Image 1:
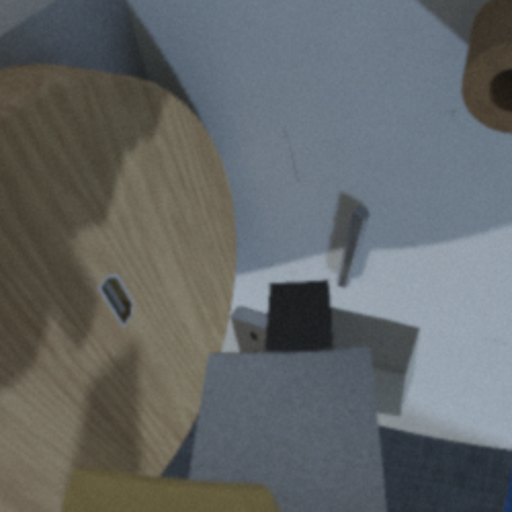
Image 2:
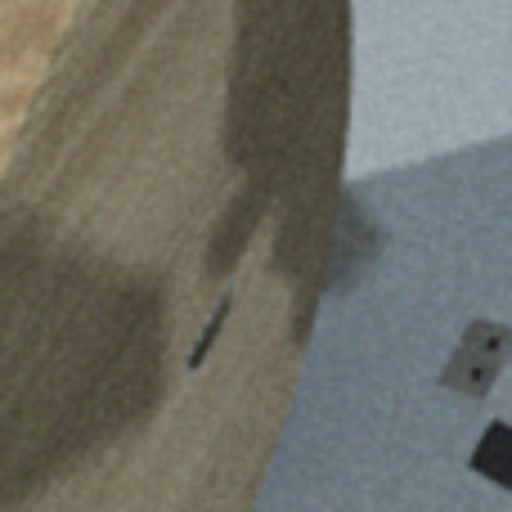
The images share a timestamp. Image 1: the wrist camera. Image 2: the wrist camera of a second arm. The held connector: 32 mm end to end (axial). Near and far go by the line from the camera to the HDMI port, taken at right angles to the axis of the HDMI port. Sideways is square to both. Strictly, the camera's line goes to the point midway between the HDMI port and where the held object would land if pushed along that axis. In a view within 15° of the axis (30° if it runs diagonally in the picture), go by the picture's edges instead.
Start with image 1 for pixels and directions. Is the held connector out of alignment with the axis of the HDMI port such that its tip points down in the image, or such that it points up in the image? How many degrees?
1.0° up
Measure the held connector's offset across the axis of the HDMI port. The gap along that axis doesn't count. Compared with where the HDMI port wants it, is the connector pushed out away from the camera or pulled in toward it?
Pulled in
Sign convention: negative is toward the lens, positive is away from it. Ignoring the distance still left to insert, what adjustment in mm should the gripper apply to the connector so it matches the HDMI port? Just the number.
6
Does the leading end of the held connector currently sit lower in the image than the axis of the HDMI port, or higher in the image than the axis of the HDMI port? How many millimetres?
3 mm higher
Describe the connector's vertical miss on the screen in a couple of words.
Too far up
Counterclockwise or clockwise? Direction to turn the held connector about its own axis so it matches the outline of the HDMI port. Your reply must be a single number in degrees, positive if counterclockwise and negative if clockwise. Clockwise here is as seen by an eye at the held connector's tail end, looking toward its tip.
+5.9
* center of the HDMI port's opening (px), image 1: (118, 298)
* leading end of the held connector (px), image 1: (240, 329)
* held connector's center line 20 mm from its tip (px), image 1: (342, 359)
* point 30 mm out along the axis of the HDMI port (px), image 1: (237, 342)
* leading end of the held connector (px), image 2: (452, 362)
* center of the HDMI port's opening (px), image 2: (210, 330)
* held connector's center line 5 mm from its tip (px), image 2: (488, 372)
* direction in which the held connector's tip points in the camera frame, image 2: [-0.92, -0.29, 0.25]
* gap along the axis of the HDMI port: 32 mm
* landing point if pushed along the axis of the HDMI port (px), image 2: (229, 298)
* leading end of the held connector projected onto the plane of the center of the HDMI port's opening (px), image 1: (108, 282)
